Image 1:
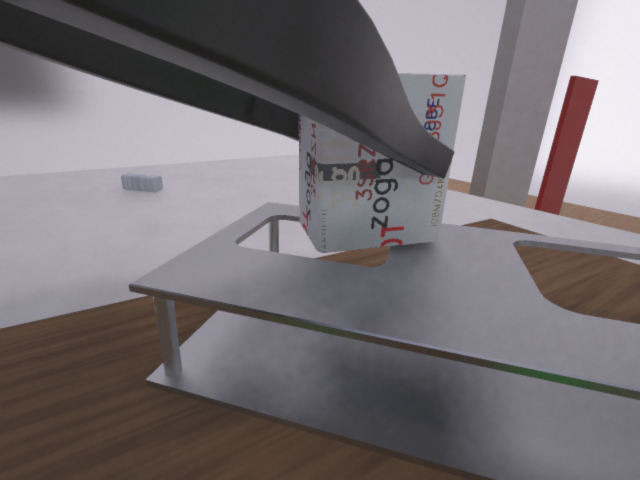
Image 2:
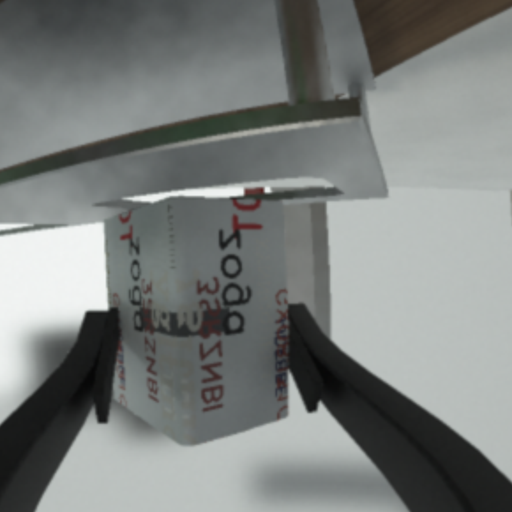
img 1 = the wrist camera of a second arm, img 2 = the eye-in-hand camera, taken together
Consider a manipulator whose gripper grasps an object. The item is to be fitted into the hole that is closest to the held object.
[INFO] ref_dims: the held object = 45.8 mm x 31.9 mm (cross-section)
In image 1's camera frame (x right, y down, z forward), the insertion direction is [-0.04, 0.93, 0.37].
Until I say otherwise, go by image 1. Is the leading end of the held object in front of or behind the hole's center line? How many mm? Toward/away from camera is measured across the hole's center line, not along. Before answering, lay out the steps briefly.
Image 1: leading end at x=365, y=230, hole at x=318, y=236
Image 2: leading end at x=184, y=210, hole at x=223, y=197
Let g be the gap along the axis, d the offset away from image 1's camera, and s the offset to the right in image 1
s ≈ 17.3 mm
In image 1 it looks 3.1 mm out along the axis: 0.93 g + 0.36 d - 0.03 s = 3.1
In image 2 it looks -10.4 mm across the axis (right is positive): 0.57 d - 0.82 s = -10.4
Solving: g = 1.3 mm, d = 6.6 mm
Final answer: Behind, 6.6 mm

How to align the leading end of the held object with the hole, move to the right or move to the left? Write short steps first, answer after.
Leading end at x=365, y=230, hole at x=318, y=236
Gap along the axis ≈ 1.3 mm
Pushed straight in, it lands at x=365, y=233
Its miss has a component of 46.0 px to the right
Scale that way ≈ 2.66 px/mm
Offset = 46.0 / 2.66 = 17.3 mm
Final answer: Left

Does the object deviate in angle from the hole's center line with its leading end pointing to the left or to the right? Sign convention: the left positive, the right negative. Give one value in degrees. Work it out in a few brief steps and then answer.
Leading end at x=365, y=230
20 mm back along its center line: x=369, y=178
If it were straight, that would be at x=370, y=178
The difference has a component of 1.0 px to the left
At about 2.8 px/mm, that's 1.0 / 2.8 = 0.4 mm
Its back end leans asin(0.4 / 20) = 1° that way, so its leading end points to the right
Final answer: -1

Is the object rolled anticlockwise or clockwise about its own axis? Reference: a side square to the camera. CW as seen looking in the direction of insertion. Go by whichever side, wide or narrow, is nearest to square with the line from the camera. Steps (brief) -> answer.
Across its leading end, its midline runs from x=307, y=235 to x=419, y=225
Square to the camera, that would run from x=306, y=225 to x=427, y=234
So it's rolled about 24° anticlockwise
Final answer: Anticlockwise

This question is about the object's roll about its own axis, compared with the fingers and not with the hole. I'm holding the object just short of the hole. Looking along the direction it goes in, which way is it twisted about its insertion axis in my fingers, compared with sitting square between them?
Clockwise

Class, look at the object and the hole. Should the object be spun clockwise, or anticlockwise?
clockwise

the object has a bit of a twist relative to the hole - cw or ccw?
ccw

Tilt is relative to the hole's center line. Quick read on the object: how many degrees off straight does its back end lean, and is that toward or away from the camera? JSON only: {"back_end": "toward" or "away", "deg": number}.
{"back_end": "toward", "deg": 2}
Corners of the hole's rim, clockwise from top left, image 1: x=228, y=244, x=274, y=213, x=395, y=229, x=383, y=269
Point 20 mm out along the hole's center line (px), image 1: x=320, y=182
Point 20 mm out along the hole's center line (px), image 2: x=228, y=283
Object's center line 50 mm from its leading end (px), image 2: x=193, y=394
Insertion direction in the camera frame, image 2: [-0.06, -0.99, -0.08]
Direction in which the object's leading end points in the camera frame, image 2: [-0.05, -1.00, -0.04]
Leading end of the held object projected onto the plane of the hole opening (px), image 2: x=184, y=205

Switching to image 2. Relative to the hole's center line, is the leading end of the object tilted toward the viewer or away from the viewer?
Away

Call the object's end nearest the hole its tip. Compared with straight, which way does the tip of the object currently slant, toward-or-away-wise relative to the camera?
Away from the camera

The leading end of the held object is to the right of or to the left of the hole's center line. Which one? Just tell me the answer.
Left
